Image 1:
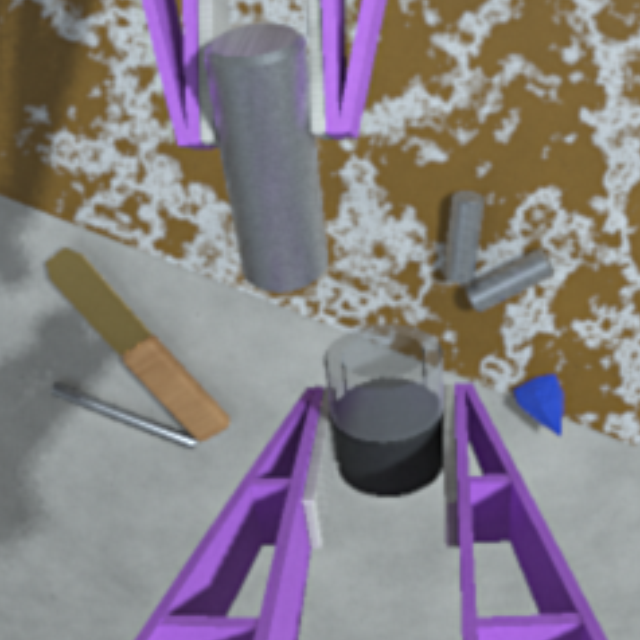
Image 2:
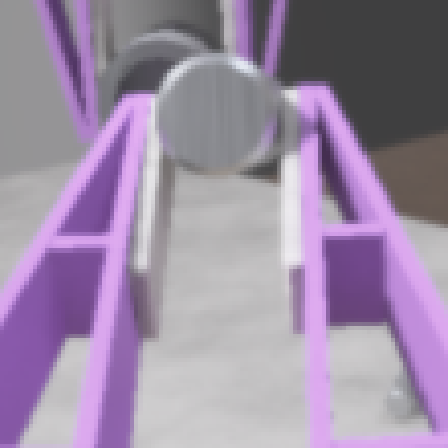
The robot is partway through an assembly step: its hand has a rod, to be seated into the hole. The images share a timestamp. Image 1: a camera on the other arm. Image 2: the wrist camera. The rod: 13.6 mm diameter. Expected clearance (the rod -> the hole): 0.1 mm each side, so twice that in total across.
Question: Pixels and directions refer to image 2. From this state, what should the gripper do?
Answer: Tilt the rod's back end 11 deg down in the image, pivoting on its tip. Shift the rod 14 mm left and 1 mm down in the image. Then guide it straight in.
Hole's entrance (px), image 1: (382, 354)
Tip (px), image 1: (286, 268)
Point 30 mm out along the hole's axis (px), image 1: (371, 184)
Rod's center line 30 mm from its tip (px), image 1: (261, 96)
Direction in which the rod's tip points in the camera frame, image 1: [-0.01, 0.69, 0.72]
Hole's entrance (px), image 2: (158, 102)
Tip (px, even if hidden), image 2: (245, 118)
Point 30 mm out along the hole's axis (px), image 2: (129, 142)
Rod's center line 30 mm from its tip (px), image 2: (222, 116)
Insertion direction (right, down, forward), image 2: [0.00, -0.14, 0.99]
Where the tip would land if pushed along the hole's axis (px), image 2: (252, 98)
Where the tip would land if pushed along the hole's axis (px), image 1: (297, 356)
